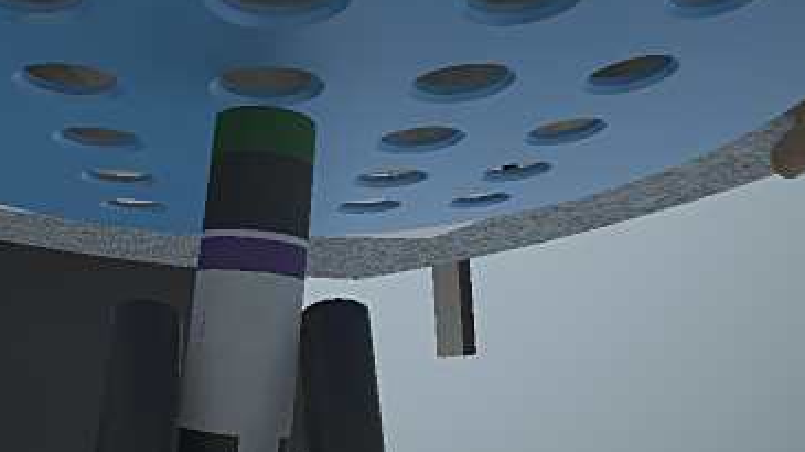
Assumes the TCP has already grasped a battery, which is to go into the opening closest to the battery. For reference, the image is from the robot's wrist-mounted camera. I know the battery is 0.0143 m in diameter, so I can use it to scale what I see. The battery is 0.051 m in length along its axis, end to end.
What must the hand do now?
Tilt the battery's rear end 6 deg to the right, pivoting on its leading end. Move the battery 6 mm further from the camera. Then push it straight in.
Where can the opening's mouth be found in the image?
[267, 88]
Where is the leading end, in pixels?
[266, 120]
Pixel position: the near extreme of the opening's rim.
[267, 70]
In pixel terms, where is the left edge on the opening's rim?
[217, 88]
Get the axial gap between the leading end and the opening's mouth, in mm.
7 mm
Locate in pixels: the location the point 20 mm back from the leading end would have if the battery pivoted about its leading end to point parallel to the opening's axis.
[268, 260]
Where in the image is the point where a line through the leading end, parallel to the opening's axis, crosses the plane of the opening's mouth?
[265, 73]
